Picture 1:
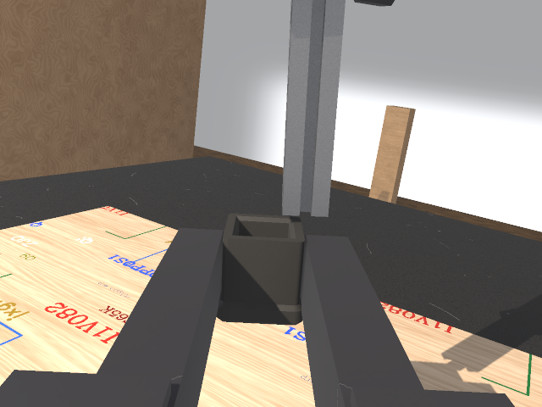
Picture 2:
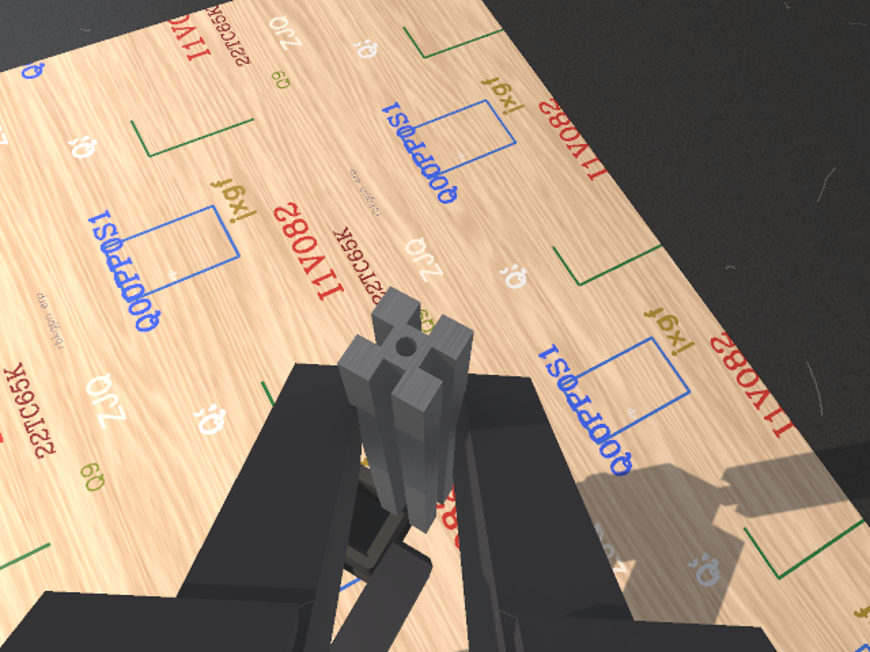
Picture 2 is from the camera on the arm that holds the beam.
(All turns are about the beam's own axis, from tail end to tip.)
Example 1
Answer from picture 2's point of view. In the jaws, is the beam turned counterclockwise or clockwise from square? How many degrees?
clockwise, 28°
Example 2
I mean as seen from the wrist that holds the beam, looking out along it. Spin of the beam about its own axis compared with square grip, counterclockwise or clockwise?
clockwise
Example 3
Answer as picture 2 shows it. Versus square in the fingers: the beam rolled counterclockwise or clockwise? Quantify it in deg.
clockwise, 28°
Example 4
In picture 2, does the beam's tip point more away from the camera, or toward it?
away
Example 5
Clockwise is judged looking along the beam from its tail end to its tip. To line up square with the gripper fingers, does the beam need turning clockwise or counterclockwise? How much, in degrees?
counterclockwise, 28°
